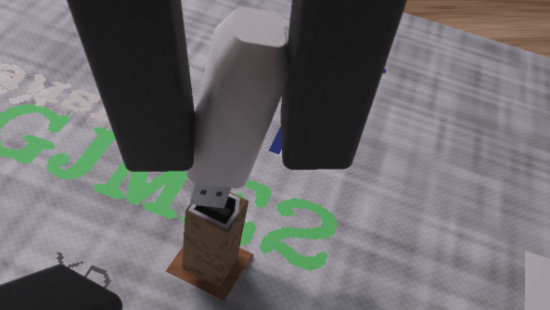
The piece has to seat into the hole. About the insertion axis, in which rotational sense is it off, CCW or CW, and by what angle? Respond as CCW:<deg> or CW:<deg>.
CCW:27.9

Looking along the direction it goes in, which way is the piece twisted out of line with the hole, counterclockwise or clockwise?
It's twisted 27.9° counterclockwise out of line.

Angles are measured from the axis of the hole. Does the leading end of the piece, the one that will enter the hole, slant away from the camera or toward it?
away

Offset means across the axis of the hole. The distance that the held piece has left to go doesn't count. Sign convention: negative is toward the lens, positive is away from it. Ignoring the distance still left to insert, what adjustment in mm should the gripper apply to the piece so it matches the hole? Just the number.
1

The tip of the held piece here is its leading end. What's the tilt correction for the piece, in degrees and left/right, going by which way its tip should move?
6.6° right

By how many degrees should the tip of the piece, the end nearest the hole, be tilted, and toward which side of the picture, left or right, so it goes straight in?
6.6° to the right

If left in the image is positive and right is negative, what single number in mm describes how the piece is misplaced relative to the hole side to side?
+3 mm

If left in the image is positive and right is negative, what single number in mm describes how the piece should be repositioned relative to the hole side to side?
-3 mm

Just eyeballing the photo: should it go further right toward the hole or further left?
It should go further right.
